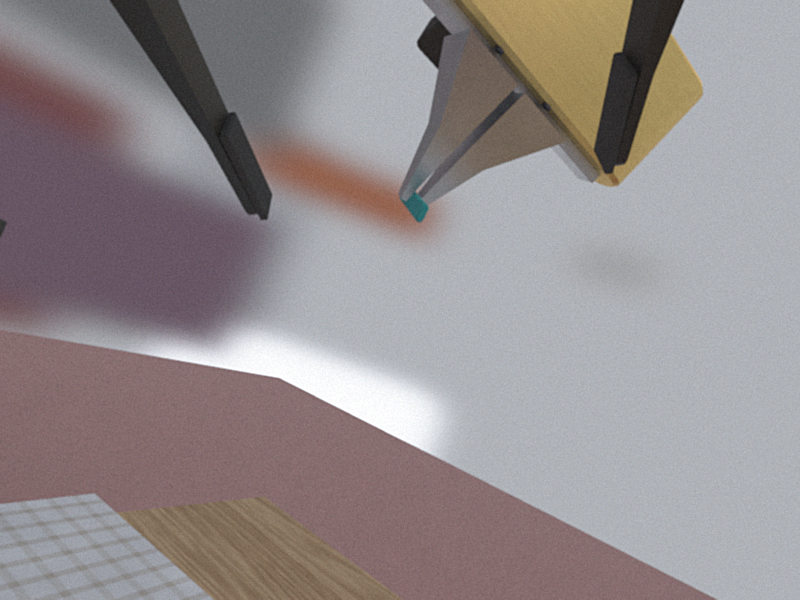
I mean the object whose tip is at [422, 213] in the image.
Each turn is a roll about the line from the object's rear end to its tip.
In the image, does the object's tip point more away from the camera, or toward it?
Toward
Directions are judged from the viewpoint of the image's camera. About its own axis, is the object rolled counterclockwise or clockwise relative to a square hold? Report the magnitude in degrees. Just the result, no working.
Counterclockwise, 15 deg
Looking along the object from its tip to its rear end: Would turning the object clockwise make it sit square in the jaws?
Yes
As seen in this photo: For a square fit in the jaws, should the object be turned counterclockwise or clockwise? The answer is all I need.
Clockwise
